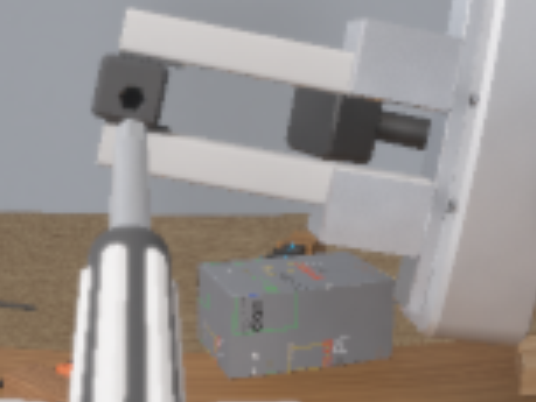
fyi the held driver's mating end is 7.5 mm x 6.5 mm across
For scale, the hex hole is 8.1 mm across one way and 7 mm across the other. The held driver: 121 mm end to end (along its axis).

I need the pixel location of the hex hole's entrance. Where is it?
[132, 99]
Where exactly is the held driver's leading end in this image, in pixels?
[131, 132]
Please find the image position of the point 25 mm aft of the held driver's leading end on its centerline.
[130, 186]
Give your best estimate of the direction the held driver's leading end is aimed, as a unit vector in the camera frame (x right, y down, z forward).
[-0.02, -0.30, 0.95]
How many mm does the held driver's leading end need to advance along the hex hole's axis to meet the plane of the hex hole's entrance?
Hard to tell from nearly end-on: probably 54 to 80 mm. A look from the side would settle it.
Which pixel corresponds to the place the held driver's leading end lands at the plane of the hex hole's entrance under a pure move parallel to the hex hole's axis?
[124, 111]
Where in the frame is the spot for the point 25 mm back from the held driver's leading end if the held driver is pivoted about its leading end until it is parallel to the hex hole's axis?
[135, 145]
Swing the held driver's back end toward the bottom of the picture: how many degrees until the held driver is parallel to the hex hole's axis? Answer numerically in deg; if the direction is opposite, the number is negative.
-20
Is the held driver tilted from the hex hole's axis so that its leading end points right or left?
Right
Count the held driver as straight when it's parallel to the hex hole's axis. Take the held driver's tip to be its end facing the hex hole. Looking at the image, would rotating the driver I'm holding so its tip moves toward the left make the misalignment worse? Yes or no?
No
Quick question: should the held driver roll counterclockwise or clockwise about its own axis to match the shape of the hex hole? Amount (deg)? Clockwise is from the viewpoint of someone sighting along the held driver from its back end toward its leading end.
Can't tell exactly from this view: somewhere between 7° clockwise and 26° counterclockwise. A closer look or another angle would help.
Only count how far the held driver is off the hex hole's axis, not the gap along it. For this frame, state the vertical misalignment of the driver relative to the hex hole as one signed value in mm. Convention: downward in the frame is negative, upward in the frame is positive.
-3.5 mm
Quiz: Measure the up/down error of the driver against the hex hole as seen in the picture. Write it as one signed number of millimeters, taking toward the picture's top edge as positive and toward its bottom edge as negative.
-3.5 mm
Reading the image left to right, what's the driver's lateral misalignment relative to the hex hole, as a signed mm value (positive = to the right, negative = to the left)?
-2.3 mm
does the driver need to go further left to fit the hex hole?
no
